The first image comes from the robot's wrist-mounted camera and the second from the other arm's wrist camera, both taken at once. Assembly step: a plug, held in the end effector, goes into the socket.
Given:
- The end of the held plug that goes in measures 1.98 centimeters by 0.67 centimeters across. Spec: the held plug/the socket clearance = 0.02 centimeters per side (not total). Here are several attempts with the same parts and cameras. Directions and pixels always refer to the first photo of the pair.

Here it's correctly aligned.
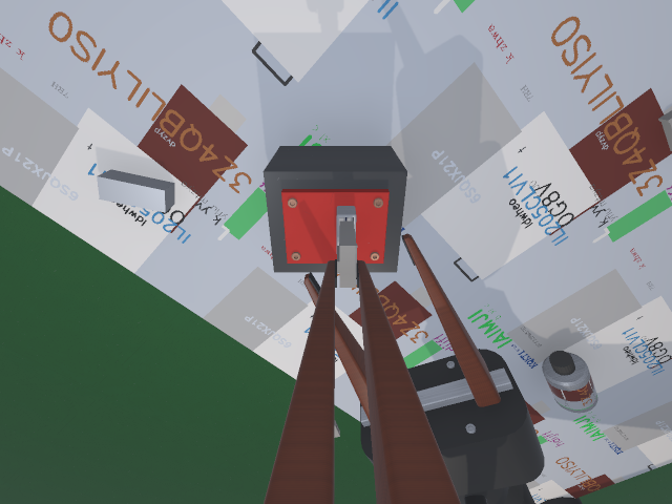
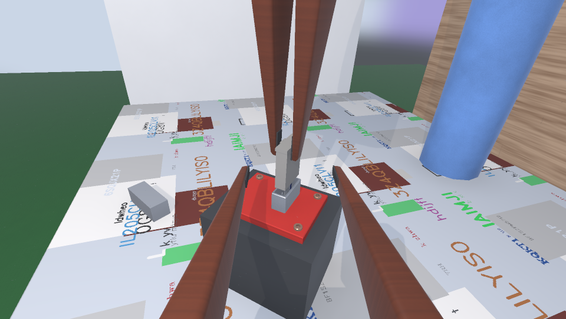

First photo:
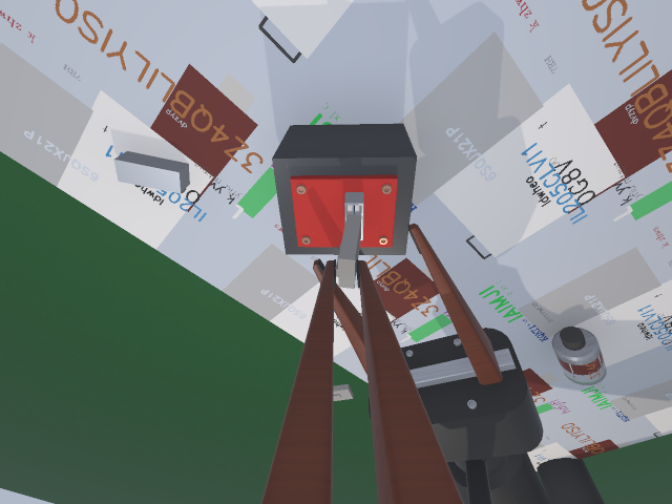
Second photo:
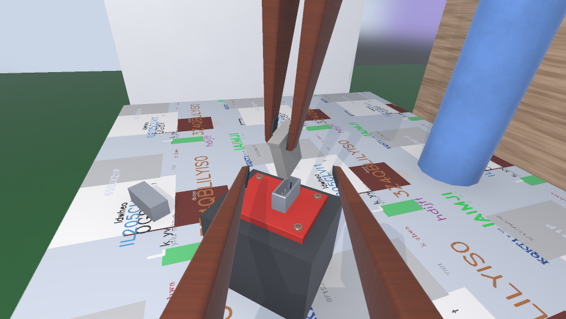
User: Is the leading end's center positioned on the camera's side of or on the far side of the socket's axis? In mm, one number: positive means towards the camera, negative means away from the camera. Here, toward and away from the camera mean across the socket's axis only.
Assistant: 3.3
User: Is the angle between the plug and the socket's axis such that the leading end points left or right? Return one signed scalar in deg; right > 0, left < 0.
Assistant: 7
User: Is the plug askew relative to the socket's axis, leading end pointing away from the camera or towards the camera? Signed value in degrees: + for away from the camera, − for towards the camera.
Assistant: -15
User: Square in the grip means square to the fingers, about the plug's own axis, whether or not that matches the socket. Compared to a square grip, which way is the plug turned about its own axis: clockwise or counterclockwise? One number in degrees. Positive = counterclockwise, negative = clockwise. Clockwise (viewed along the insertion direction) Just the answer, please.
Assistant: 2
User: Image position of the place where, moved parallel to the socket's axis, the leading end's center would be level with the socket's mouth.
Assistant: (354, 217)

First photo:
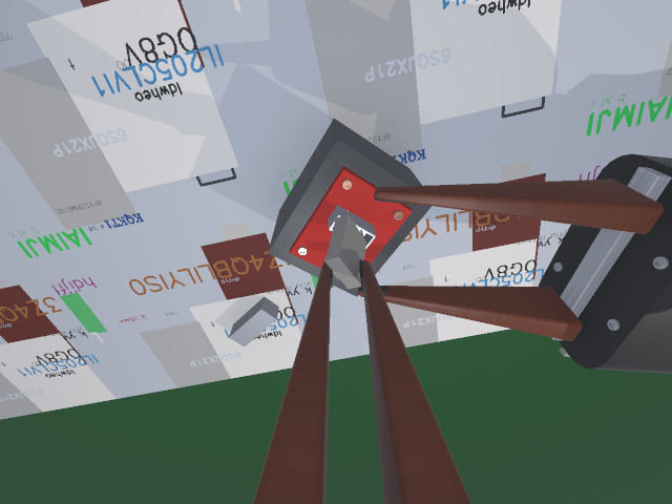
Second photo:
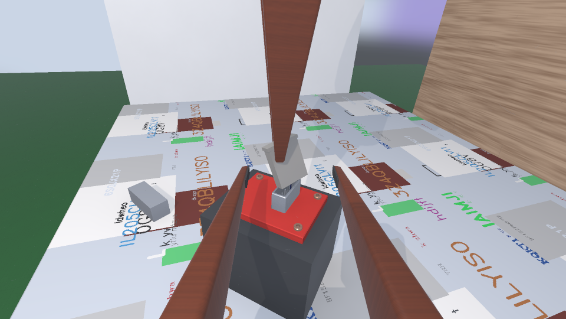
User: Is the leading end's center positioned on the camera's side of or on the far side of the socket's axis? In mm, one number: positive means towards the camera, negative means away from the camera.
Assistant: 3.4
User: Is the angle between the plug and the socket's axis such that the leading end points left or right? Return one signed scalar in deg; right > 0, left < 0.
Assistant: 14
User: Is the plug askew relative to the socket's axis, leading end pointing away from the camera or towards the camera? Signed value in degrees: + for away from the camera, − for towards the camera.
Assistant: -17
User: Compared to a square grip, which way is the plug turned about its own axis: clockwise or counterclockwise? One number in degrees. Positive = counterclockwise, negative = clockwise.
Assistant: 29
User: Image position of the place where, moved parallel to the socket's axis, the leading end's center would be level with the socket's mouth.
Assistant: (351, 227)
